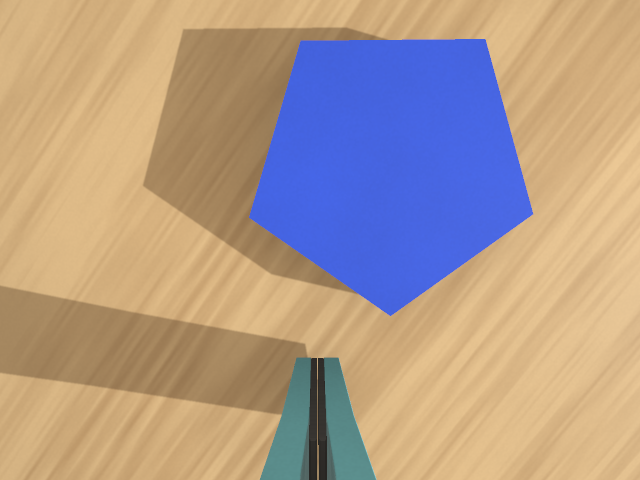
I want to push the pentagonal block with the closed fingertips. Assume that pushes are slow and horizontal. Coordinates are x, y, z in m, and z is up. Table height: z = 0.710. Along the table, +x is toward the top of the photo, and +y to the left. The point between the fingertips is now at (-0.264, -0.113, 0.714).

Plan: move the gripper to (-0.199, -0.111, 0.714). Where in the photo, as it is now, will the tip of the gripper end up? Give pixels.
(310, 161)

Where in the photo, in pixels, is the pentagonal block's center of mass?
(386, 170)

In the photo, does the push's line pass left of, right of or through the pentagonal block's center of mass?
Left of it

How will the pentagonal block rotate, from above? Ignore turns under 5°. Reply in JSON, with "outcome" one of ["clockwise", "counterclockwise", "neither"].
{"outcome": "clockwise"}

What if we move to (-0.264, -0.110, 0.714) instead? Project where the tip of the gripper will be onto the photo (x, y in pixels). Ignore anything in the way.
(308, 391)
